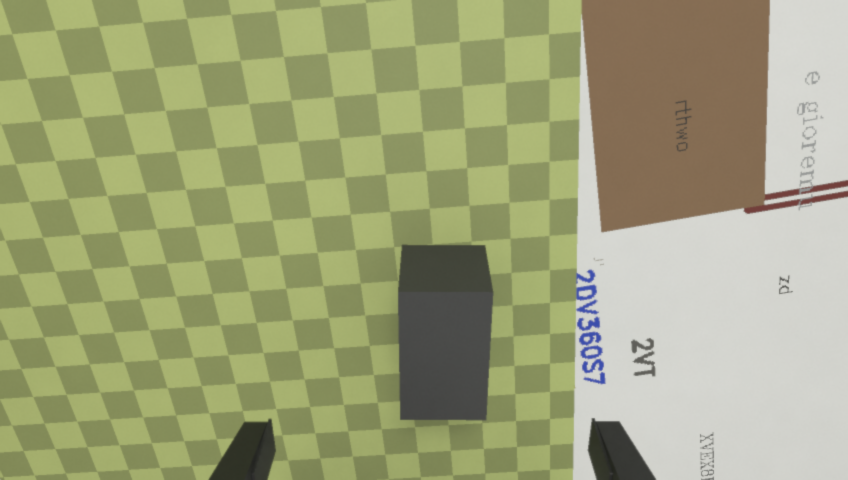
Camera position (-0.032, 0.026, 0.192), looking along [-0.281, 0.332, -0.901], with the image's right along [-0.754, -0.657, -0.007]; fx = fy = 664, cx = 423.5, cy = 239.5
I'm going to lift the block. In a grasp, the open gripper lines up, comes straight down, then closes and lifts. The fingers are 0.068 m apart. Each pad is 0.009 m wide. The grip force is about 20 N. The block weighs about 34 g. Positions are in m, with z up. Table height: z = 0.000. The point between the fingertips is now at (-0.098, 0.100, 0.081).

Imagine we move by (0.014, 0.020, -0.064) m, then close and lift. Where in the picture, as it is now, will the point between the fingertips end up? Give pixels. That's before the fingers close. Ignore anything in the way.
(352, 301)

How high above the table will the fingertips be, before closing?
0.017 m

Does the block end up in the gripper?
No

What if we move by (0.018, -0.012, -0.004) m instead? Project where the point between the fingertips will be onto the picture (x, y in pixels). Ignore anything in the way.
(404, 340)
